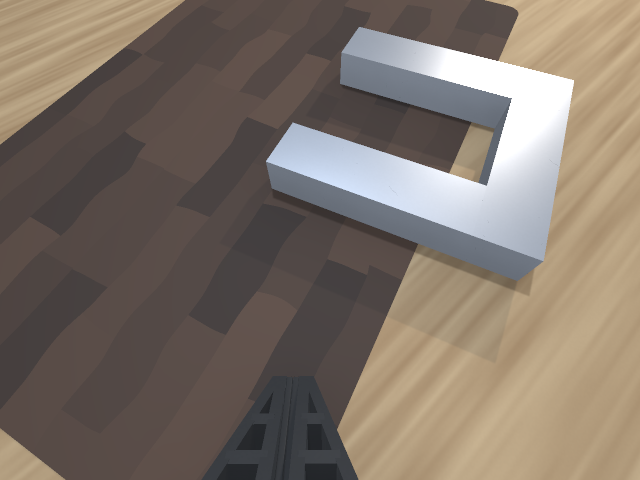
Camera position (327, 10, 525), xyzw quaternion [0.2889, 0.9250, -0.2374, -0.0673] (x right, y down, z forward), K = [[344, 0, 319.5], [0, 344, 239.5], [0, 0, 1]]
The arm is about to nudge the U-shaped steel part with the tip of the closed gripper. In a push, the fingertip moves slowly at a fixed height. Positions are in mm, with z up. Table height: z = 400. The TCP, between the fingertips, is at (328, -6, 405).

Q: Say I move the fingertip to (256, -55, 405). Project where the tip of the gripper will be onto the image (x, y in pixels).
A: (373, 182)

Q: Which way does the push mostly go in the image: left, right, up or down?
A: up

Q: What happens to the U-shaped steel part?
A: It slides, and turns clockwise by about 5° (seen from above).

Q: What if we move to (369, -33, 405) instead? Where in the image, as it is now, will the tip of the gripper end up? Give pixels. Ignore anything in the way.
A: (143, 386)

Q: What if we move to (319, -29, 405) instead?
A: (281, 311)
